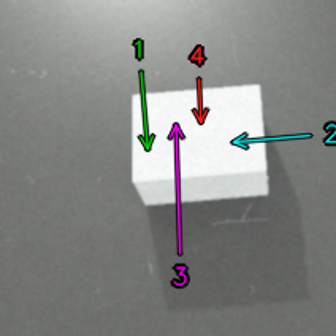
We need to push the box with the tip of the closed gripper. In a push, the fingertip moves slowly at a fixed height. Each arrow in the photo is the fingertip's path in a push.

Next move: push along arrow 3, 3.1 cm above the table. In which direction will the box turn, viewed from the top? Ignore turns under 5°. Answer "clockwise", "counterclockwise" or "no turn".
clockwise
